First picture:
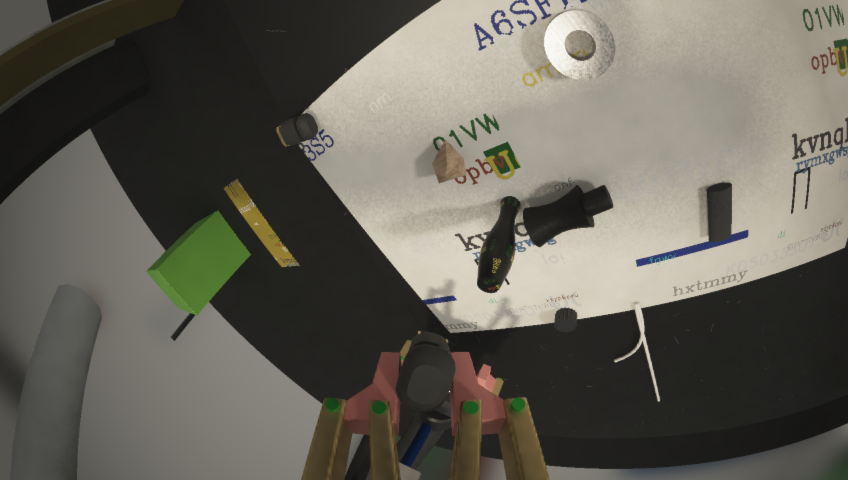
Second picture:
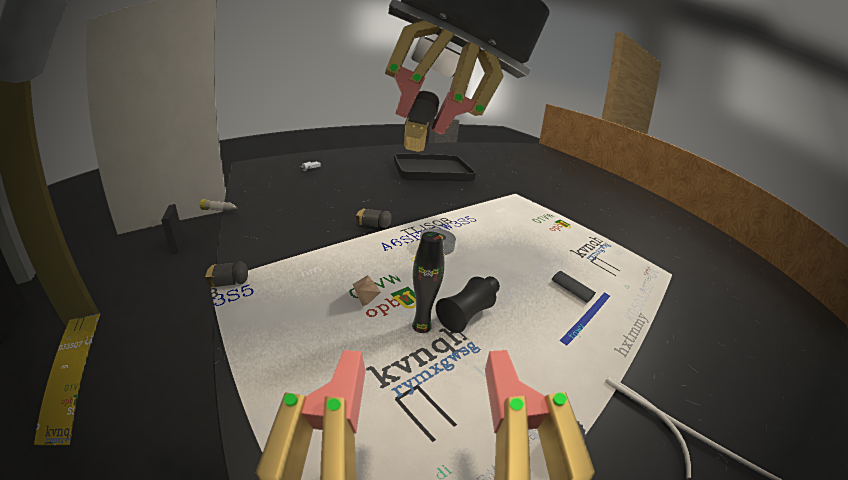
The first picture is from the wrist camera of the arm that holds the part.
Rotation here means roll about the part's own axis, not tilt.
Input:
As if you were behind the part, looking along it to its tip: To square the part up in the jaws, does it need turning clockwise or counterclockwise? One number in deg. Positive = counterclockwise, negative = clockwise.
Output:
17

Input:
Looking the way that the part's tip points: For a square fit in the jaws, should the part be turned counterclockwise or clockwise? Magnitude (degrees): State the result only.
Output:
Counterclockwise, 17°
